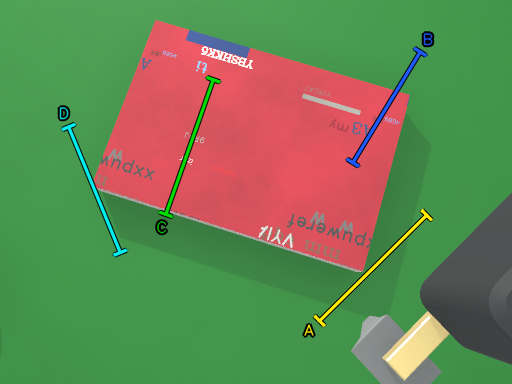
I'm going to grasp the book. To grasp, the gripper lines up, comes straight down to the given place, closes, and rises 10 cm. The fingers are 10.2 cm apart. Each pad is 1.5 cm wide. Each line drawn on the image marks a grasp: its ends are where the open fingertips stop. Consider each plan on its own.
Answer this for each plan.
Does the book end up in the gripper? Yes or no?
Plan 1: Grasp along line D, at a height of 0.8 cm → No
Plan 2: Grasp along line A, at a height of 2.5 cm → No
